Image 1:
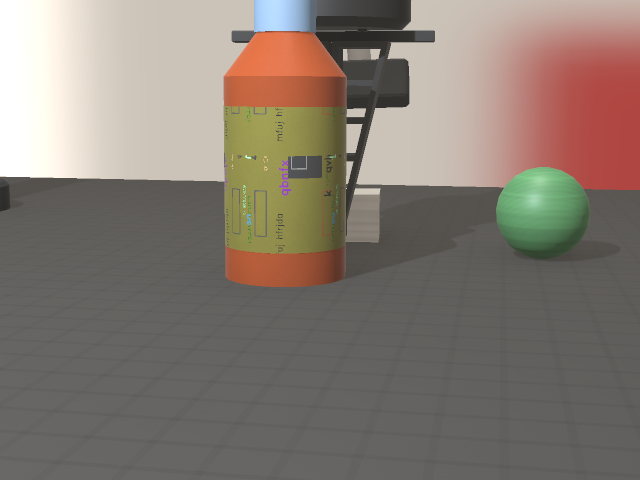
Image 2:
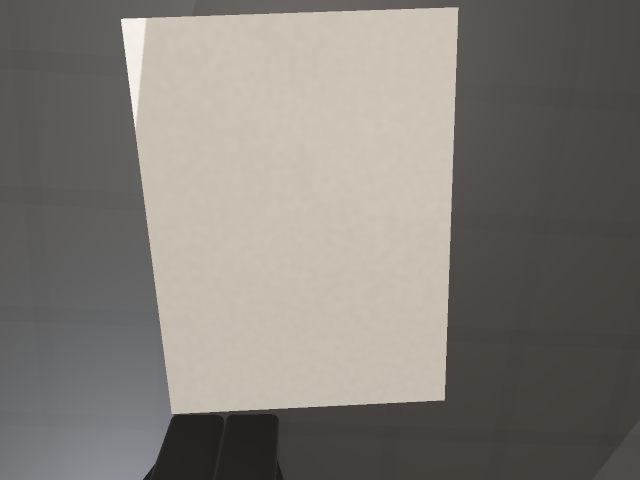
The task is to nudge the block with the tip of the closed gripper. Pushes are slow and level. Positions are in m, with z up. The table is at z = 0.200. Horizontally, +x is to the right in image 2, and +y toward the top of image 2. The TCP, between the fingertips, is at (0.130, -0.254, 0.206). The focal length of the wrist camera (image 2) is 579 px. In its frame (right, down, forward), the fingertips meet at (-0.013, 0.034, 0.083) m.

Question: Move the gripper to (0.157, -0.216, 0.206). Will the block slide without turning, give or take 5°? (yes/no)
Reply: no

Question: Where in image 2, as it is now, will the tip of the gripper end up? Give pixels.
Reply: (431, 217)

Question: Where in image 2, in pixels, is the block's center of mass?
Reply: (300, 195)
